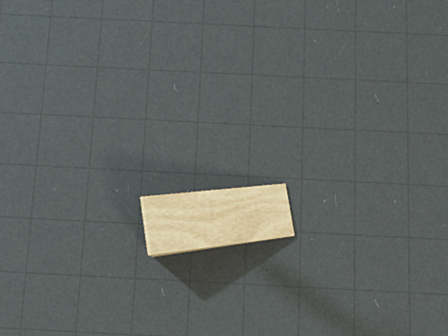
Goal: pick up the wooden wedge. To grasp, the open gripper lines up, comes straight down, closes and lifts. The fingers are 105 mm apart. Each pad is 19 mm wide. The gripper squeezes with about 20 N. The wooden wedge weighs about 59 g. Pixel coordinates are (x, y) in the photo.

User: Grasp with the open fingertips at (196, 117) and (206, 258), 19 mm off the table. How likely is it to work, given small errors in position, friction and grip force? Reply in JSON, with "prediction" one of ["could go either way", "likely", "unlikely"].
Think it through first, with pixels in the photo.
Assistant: Way in: clear.
The fingers overlap it by 12 mm from their tips.
Width at the pads: 40 mm
Once gripped, the pads press on it head-on.
Weight: about 59 g
Center of mass: (199, 221), 3 mm horizontally from the middle of where it's gripped
The pads can hold that.
Answer: {"prediction": "likely"}
